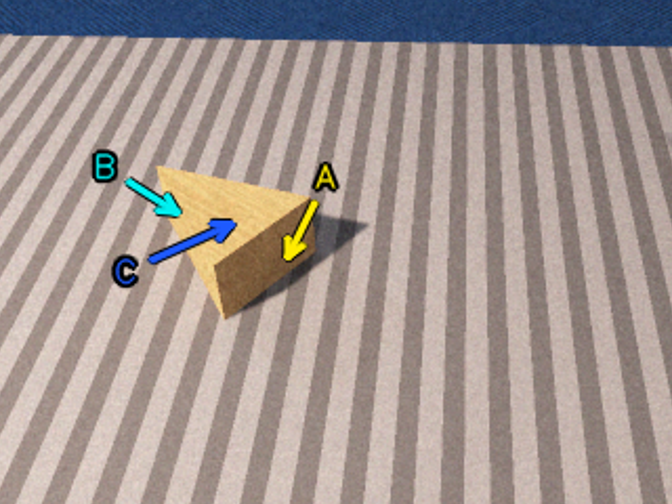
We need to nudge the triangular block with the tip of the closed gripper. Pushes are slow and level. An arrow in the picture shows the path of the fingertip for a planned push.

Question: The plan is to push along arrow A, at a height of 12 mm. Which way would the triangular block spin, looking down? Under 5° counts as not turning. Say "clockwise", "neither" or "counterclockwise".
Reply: clockwise
